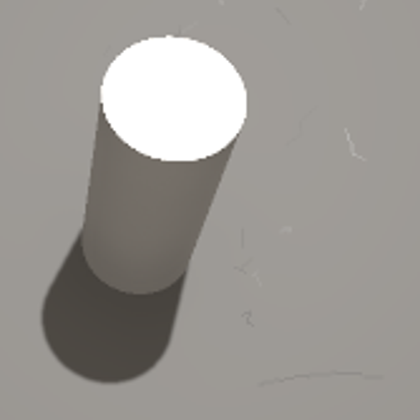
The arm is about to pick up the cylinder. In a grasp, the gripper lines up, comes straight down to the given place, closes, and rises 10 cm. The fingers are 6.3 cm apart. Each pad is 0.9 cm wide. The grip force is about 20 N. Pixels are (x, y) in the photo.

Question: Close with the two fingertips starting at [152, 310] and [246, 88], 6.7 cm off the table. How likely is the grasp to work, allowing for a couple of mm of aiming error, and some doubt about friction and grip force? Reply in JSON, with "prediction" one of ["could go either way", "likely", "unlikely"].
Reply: {"prediction": "unlikely"}
